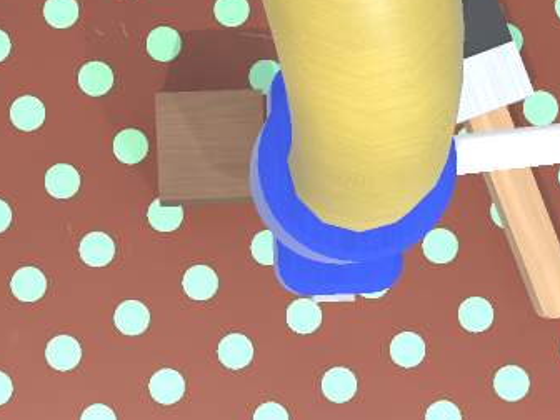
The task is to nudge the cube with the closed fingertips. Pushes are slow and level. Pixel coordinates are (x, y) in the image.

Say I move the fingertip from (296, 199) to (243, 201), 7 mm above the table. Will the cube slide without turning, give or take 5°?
No.
